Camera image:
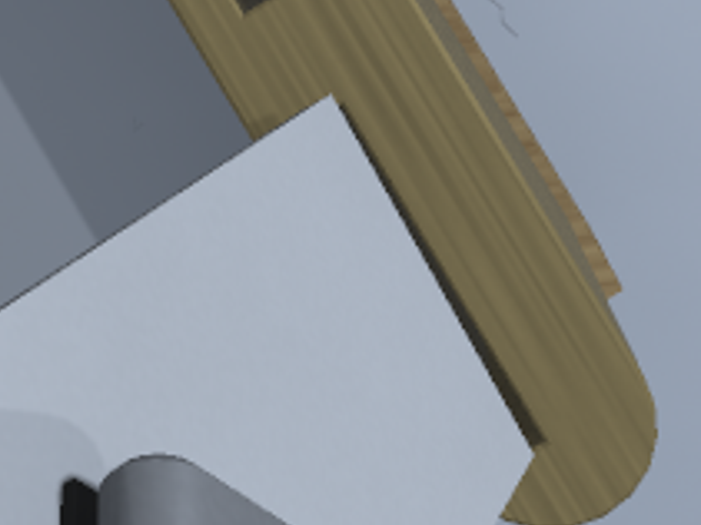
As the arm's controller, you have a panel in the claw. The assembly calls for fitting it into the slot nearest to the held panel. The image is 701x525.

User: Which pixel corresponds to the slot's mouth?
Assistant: [426, 282]
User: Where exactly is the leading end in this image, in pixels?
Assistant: [416, 277]
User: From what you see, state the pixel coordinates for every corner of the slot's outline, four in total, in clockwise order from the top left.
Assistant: [308, 124], [341, 105], [545, 443], [512, 461]
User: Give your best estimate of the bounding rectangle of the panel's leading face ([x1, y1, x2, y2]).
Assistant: [304, 93, 534, 466]
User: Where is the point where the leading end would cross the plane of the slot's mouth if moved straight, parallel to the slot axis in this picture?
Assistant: [414, 261]
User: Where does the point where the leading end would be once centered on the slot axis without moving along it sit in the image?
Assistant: [428, 298]
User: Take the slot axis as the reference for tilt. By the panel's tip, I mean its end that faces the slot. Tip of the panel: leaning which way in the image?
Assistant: Right
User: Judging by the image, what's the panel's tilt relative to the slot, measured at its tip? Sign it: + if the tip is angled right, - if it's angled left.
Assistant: 19°
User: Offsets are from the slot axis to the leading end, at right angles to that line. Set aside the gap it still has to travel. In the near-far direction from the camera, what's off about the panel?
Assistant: It's too near the camera.
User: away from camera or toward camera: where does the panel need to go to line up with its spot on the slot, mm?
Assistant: away from camera, 2 mm
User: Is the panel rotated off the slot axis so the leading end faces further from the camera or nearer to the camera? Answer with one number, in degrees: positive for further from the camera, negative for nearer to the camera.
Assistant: 0
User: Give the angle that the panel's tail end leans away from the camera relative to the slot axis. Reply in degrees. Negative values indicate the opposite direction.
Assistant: 0
